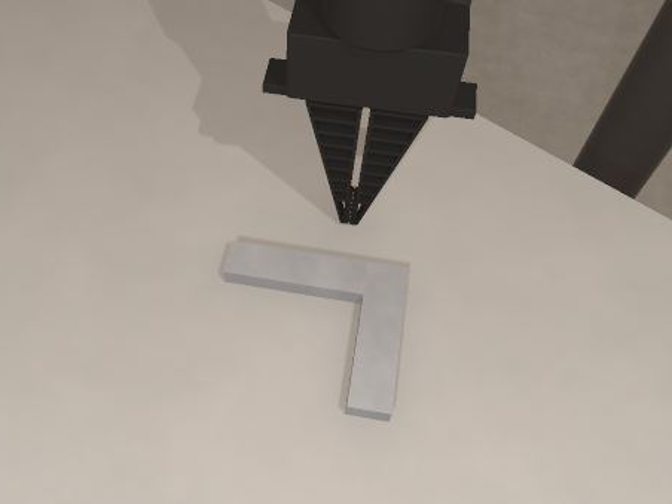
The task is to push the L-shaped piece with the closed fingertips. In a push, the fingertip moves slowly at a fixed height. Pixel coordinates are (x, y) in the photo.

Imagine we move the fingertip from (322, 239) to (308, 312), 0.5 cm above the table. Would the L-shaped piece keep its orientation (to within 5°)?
No
